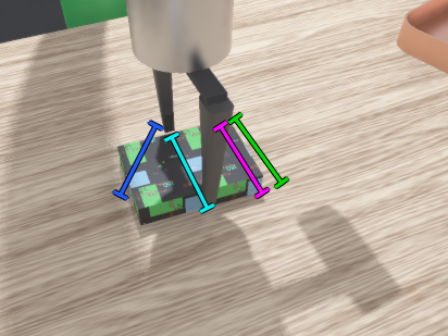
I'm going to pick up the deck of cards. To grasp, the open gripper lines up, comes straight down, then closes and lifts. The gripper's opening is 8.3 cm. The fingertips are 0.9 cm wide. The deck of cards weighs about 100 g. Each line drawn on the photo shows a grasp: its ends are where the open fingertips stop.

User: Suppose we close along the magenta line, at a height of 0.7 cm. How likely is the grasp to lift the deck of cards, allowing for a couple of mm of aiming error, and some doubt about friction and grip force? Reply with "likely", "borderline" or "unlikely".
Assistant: likely
